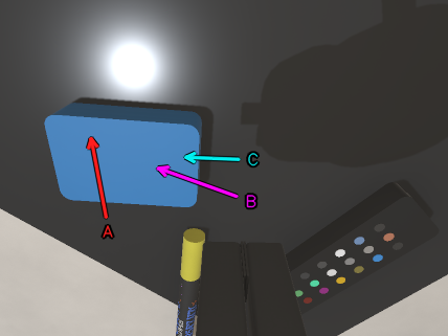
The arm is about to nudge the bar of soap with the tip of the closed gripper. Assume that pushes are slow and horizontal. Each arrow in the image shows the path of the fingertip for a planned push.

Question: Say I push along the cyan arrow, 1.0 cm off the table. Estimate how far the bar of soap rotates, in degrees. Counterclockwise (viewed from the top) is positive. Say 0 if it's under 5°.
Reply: 0
